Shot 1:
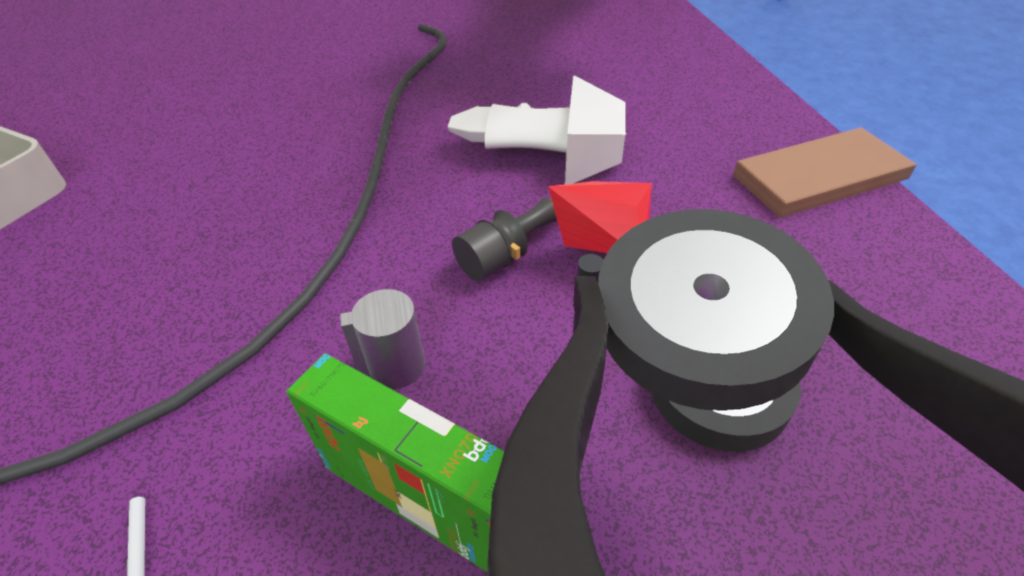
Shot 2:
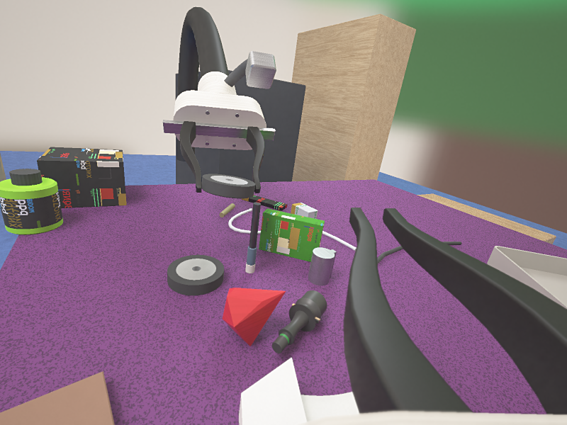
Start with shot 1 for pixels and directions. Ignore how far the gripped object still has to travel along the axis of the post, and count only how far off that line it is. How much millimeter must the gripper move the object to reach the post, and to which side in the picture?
30 mm to the left
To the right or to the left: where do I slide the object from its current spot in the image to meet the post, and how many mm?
To the left, 30 mm
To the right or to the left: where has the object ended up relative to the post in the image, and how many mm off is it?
To the right, 30 mm
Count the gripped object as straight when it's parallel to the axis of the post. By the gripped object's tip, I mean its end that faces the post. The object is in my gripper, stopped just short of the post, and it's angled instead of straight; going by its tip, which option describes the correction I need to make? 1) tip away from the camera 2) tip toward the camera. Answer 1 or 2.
2
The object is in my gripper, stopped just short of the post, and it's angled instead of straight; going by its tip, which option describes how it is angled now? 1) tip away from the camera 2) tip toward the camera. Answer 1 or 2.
1
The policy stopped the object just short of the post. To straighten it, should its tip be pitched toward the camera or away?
Its tip should be pitched toward the camera.
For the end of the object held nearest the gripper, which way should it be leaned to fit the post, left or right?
right
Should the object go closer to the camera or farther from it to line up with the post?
Farther
